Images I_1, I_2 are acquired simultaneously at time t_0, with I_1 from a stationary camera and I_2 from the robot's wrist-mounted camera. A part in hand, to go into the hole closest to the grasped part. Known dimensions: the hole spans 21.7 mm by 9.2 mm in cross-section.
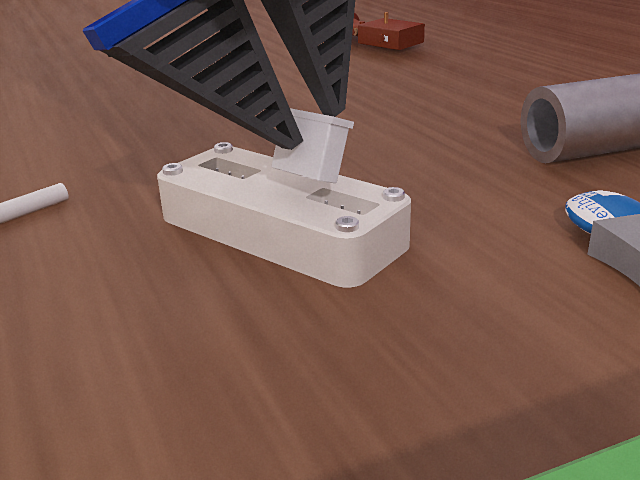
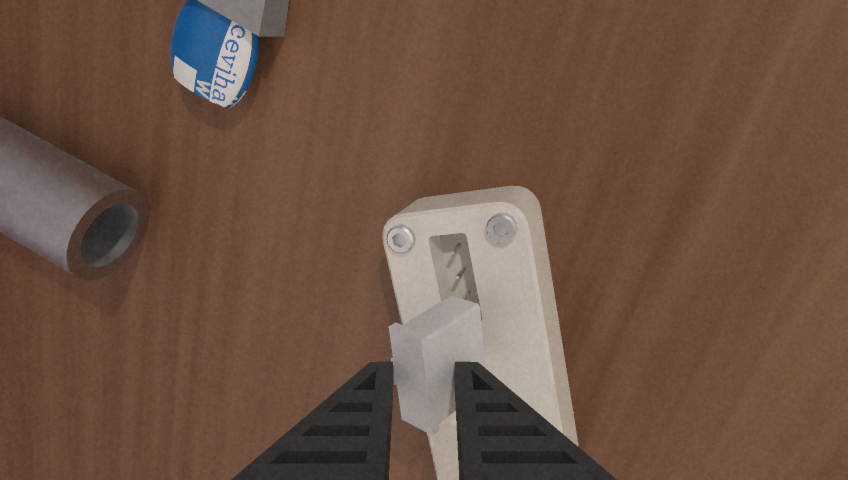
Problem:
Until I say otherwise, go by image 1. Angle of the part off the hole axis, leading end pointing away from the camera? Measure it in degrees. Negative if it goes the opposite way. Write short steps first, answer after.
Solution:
If it were straight, the part would be seen about 67° from end-on
It's seen about 87° from end-on
Its tail end leans 87 - 67 = 20° farther from the camera, so its leading end points closer to the camera
Answer: -20

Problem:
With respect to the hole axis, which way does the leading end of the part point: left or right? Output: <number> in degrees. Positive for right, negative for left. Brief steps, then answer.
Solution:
Leading end at (303, 175)
10 mm back along its center line: (310, 142)
If it were straight, that would be at (301, 144)
The difference has a component of 8.3 px right
At about 3.38 px/mm, that's 8.3 / 3.38 = 2.5 mm
Its tail end leans asin(2.5 / 10) = 14° that way, so its leading end points left
Answer: -14

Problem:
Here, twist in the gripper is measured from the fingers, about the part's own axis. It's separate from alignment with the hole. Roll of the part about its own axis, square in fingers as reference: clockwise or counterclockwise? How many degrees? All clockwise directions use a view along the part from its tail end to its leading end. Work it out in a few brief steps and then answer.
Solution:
Across its leading end, its midline runs from (279, 169) to (328, 182)
Square in the fingers, that would run from (283, 169) to (324, 181)
So it's rolled about 8° counterclockwise
Answer: Counterclockwise, 8°

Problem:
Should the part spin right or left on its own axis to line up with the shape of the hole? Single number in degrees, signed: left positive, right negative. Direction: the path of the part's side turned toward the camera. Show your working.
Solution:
Across its leading end, its midline runs from (279, 169) to (328, 182)
Matched to the hole, that would run from (276, 168) to (331, 183)
So it's rolled about 8° left
Answer: -8

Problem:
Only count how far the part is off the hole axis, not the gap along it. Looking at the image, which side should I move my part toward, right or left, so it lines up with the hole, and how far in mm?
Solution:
Right, 11.4 mm

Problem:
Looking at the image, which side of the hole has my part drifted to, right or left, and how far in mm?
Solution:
Left, 11.4 mm

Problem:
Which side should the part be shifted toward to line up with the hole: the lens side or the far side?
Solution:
the lens side

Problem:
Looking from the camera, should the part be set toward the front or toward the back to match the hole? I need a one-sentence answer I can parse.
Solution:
It should be set toward the front.
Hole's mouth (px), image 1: (342, 200)
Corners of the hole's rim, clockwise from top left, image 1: (304, 197), (322, 187), (381, 204), (363, 215)
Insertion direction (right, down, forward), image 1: [0.03, 0.88, 0.47]
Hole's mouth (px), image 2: (455, 279)
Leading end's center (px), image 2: (469, 341)
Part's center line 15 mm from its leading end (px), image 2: (423, 373)
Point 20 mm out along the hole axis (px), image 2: (426, 316)
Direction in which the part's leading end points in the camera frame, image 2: [0.68, -0.33, 0.66]
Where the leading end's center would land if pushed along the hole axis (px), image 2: (476, 329)
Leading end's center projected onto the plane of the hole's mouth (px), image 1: (304, 194)

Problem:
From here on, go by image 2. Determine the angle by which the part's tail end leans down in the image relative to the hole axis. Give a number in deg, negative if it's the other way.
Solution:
6

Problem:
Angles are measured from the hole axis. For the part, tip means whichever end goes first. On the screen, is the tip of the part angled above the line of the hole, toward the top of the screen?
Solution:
Yes

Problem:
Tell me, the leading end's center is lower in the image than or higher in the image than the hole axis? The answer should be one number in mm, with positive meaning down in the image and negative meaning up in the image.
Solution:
11.7

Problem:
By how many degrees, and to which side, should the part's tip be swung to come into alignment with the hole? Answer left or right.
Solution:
23 degrees, left

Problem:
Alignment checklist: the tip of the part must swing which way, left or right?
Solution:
left
